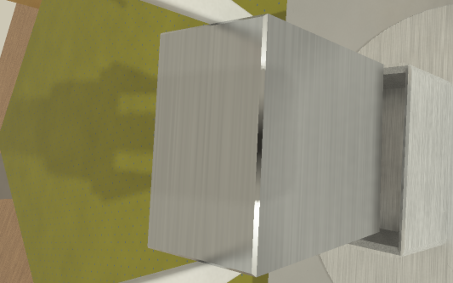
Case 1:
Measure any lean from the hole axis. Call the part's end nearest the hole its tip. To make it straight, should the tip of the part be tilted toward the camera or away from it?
The tip should be tilted 7.1° toward the camera.
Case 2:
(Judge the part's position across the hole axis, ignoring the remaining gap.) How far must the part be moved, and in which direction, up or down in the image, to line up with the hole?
3.3 mm down
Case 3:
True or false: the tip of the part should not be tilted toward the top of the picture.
True
